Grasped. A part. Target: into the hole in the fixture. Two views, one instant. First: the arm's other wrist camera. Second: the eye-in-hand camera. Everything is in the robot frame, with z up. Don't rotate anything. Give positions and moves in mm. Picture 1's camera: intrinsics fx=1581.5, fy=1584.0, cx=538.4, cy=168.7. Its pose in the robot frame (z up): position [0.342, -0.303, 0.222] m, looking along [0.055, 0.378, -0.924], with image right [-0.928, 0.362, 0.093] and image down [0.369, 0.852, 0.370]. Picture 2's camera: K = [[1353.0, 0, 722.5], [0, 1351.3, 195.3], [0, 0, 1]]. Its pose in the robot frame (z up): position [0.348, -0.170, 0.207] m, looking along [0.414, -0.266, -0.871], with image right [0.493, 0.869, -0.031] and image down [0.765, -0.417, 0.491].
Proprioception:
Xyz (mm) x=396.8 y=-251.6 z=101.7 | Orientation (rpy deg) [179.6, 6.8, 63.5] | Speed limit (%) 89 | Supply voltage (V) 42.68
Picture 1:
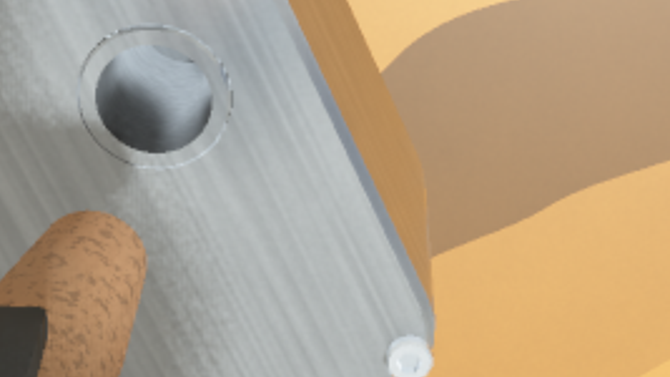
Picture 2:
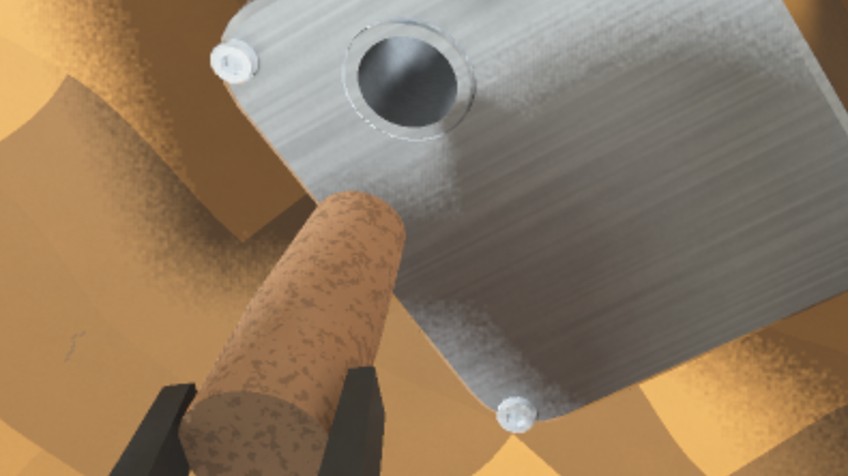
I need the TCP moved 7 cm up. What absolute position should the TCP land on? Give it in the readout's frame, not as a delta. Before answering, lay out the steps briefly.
Now at x=396.8 y=-251.6 z=101.7
Move by x=0.0 y=0.0 z=70.0
x: 396.8 + 0.0 = 396.8
y: -251.6 + 0.0 = -251.6
z: 101.7 + 70.0 = 171.7
Answer: x=396.8 y=-251.6 z=171.7

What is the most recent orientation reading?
[179.6, 6.8, 63.5]

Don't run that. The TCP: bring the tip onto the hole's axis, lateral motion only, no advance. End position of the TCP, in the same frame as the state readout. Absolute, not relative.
x=394.4 y=-254.3 z=101.7
